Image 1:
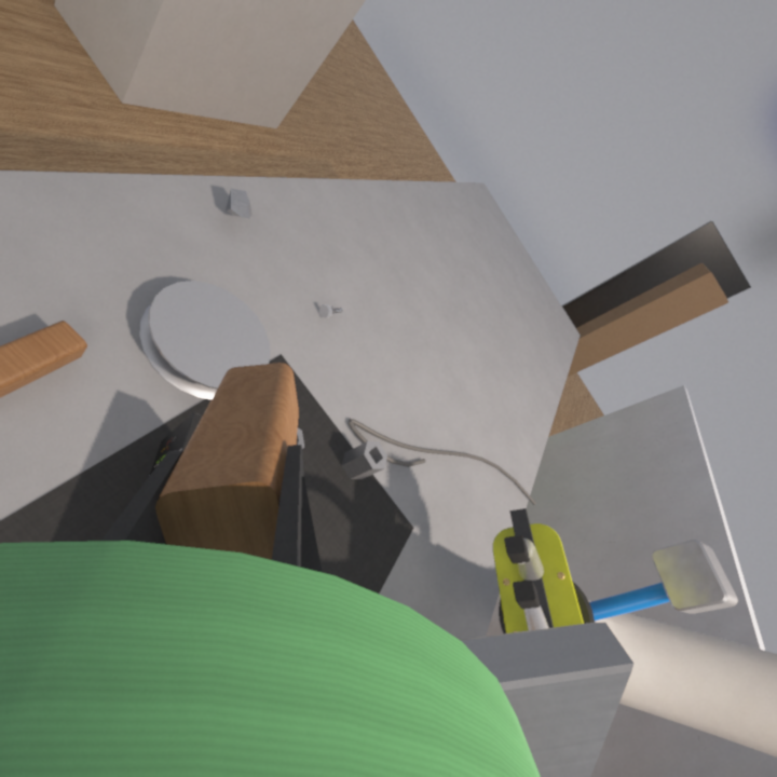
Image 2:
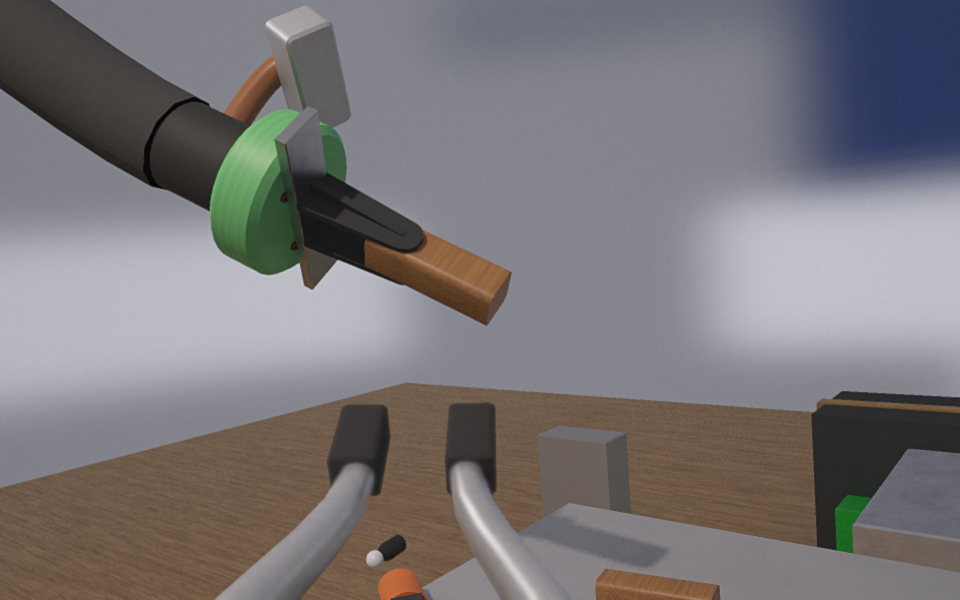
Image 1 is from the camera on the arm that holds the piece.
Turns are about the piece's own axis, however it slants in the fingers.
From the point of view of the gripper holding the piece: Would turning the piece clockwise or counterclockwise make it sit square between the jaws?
Clockwise
